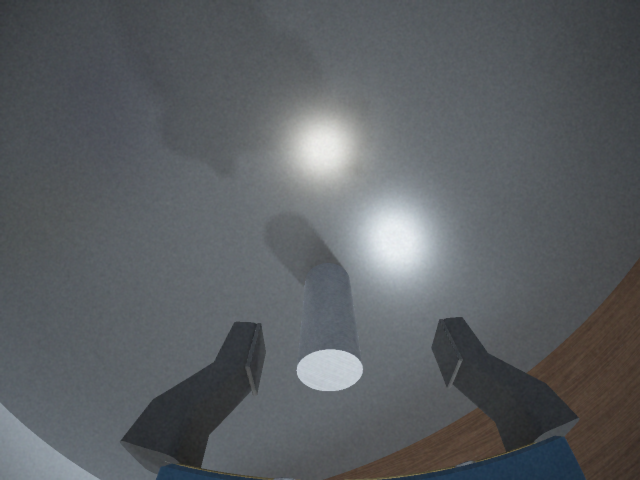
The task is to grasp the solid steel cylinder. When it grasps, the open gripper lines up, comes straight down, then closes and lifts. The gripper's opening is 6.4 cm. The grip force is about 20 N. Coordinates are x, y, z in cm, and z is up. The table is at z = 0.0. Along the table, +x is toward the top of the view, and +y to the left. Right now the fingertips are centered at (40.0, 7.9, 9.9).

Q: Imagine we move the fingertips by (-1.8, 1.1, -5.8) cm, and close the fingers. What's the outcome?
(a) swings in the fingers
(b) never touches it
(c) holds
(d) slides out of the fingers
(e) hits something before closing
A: d

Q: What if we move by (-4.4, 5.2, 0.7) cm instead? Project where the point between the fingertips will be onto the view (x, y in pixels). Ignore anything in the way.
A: (230, 412)

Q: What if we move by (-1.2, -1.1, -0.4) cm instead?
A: (375, 352)

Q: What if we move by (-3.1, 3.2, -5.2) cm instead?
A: (283, 315)

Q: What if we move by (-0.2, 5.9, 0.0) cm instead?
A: (198, 336)

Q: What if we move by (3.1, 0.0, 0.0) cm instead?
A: (357, 264)

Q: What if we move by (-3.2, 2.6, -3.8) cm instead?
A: (293, 333)

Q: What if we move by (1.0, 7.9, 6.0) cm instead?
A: (60, 432)

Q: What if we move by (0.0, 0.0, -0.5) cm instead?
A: (350, 329)
